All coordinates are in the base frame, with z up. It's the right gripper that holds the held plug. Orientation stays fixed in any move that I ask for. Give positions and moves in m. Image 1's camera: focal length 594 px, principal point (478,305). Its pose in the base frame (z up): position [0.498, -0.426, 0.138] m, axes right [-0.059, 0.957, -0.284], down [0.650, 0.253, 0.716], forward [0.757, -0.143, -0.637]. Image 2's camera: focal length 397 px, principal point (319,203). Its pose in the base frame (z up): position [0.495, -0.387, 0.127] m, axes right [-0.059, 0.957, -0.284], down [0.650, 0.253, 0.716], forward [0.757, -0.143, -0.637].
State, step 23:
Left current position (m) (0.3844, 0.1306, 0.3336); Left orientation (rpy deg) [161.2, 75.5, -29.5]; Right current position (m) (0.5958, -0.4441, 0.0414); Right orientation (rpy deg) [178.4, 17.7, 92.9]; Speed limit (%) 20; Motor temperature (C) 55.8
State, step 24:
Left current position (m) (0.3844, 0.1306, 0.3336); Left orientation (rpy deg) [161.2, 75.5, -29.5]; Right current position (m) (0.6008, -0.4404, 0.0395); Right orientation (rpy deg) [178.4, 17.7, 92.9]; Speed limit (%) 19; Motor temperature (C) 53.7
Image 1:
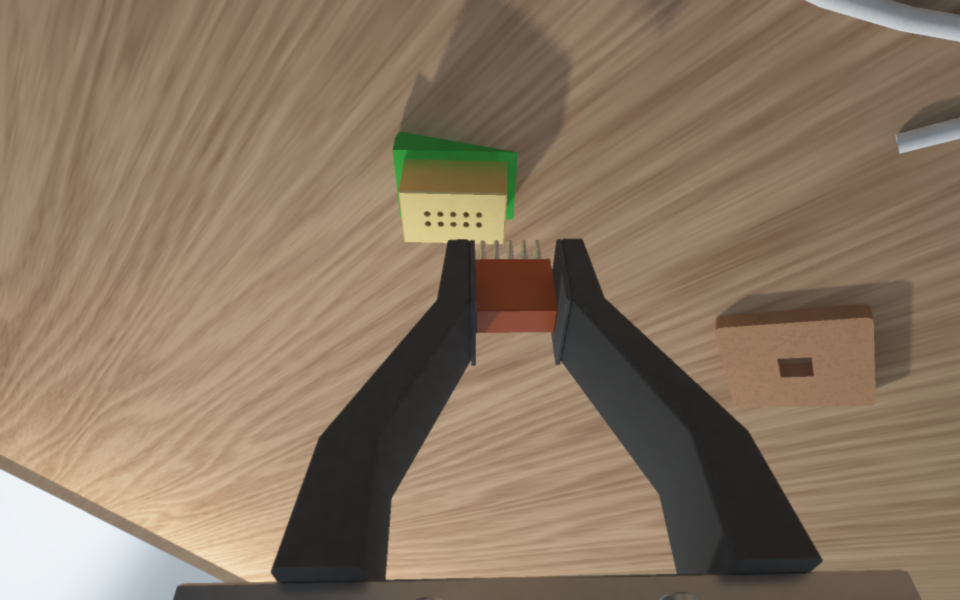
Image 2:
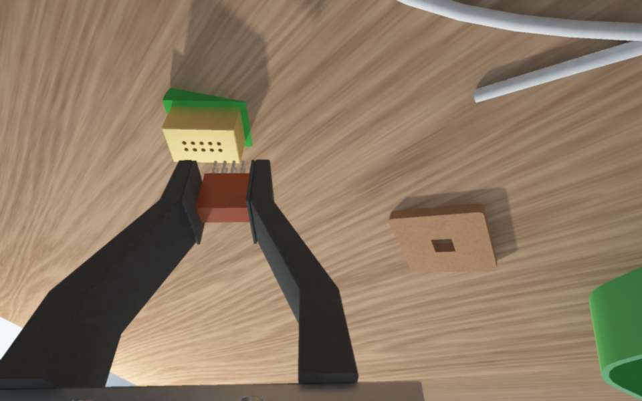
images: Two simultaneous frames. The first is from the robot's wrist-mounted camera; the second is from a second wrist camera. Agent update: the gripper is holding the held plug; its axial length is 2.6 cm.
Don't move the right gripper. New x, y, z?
(0.6008, -0.4404, 0.0395)
